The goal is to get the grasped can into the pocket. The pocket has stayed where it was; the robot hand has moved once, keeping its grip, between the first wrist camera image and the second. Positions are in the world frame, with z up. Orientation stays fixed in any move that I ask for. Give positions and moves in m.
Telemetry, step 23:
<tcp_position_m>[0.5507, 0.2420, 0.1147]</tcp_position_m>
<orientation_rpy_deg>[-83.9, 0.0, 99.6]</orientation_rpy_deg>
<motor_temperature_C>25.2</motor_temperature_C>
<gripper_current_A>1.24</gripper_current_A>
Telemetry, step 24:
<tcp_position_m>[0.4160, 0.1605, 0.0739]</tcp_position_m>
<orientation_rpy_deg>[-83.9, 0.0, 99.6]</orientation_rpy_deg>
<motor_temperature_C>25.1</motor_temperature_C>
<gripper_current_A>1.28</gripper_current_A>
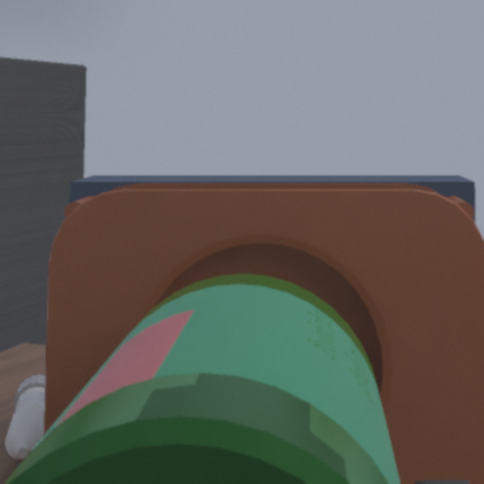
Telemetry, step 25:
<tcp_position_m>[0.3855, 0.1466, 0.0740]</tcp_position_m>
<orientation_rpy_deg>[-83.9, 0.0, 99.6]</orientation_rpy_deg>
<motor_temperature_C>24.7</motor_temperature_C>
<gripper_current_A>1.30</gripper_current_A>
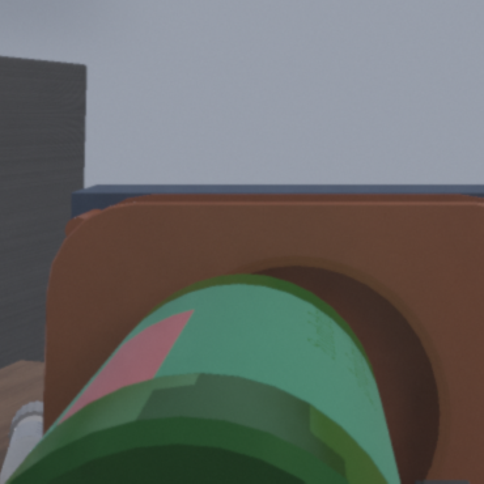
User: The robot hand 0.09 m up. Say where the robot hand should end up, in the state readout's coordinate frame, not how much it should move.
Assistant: [0.3855, 0.1466, 0.1640]
